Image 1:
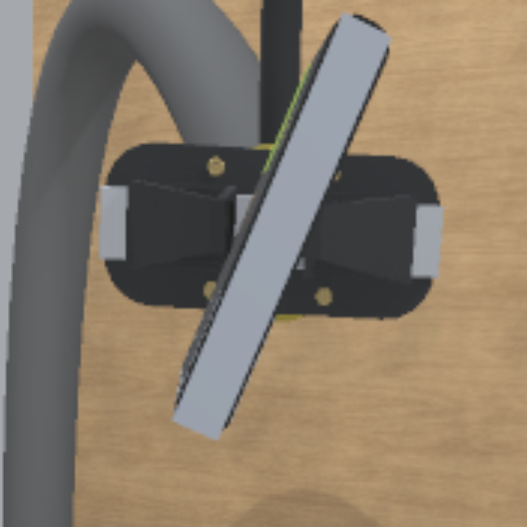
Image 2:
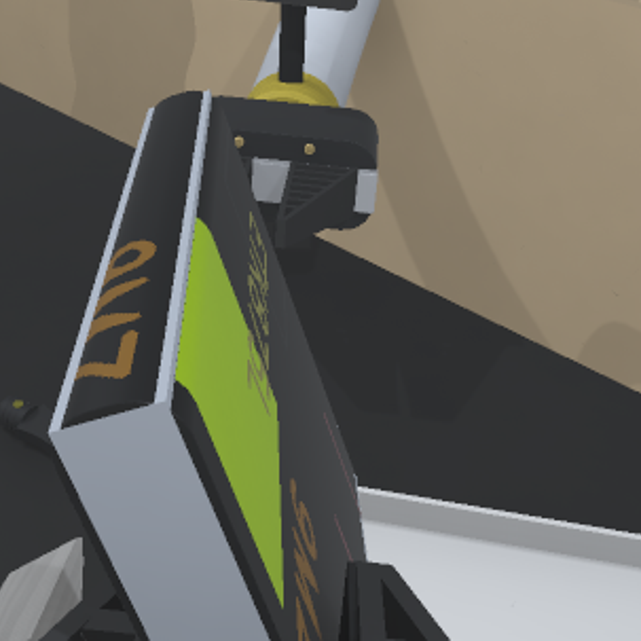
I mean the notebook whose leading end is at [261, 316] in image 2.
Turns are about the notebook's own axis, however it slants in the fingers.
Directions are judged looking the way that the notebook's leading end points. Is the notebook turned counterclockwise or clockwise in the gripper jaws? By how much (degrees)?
21° counterclockwise
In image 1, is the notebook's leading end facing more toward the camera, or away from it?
toward
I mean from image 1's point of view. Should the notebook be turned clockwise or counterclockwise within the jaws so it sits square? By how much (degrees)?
21° counterclockwise
